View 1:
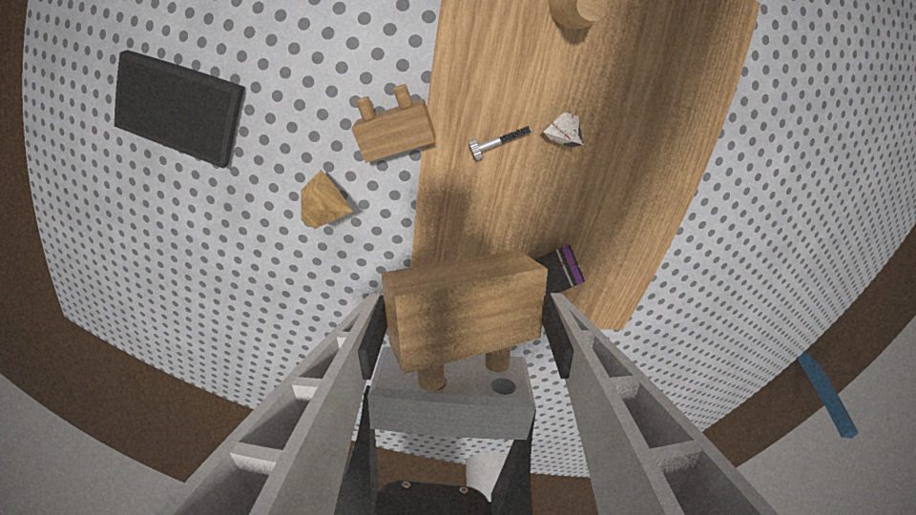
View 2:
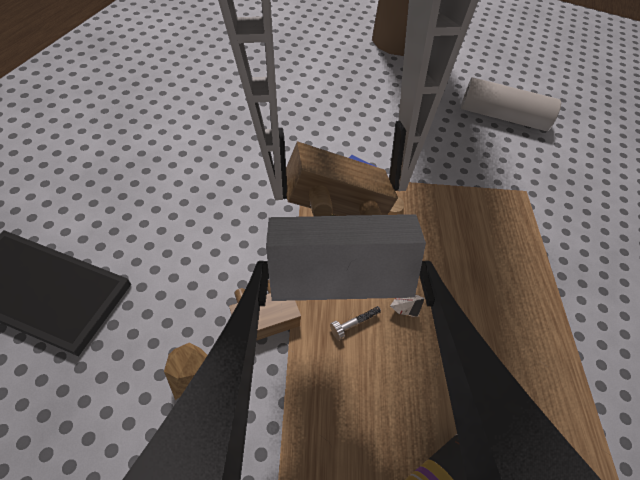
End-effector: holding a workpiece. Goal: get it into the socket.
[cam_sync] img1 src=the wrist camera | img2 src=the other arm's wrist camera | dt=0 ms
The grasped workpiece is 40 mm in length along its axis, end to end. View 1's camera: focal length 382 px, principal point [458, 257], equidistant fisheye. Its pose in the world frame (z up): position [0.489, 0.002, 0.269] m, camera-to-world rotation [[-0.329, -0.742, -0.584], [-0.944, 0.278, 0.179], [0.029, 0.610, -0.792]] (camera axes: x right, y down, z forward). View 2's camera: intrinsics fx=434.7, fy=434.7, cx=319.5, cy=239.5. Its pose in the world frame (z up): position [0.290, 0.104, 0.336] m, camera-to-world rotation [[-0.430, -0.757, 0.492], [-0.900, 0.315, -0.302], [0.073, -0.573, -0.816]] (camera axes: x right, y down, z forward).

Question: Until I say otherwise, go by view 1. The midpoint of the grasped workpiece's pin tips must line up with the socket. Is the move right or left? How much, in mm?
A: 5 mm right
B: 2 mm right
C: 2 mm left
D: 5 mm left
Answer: B

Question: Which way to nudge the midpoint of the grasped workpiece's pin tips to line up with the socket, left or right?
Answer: right

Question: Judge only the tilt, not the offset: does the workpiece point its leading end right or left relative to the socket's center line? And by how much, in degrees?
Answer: right, 6 degrees

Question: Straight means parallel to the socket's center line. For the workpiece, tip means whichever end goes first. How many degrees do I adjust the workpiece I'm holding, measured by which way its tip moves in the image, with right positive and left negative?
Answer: -6°

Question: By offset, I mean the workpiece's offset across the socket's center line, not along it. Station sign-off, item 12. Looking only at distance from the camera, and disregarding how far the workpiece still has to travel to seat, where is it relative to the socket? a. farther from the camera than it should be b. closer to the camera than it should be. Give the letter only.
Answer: b

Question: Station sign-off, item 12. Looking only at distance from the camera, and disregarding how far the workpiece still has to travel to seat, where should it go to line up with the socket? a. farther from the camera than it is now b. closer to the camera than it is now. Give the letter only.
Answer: a

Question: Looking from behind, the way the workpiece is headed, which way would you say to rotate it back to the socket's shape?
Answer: Clockwise.

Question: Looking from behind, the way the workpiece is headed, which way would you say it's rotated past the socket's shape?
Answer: Counterclockwise.

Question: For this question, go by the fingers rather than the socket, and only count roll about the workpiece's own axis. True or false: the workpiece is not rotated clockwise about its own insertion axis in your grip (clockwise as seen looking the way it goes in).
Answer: True

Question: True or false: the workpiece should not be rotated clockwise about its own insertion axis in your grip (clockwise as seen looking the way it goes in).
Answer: False
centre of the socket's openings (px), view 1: [469, 384]
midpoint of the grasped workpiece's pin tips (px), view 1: [465, 374]
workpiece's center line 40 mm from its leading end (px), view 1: [465, 270]
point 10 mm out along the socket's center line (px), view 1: [472, 362]
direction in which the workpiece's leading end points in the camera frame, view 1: [0.01, 0.93, 0.38]
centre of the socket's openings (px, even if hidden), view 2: [355, 228]
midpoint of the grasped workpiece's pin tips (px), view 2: [349, 219]
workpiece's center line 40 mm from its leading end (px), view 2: [335, 170]
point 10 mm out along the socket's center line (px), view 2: [353, 214]
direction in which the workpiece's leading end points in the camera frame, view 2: [0.13, 0.63, -0.76]
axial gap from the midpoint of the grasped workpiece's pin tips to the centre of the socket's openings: 5 mm
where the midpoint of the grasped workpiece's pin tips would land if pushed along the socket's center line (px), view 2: [350, 226]
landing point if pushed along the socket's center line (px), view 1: [464, 385]

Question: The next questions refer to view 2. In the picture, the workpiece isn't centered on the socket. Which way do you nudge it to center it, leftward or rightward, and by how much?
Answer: Rightward, 2 mm
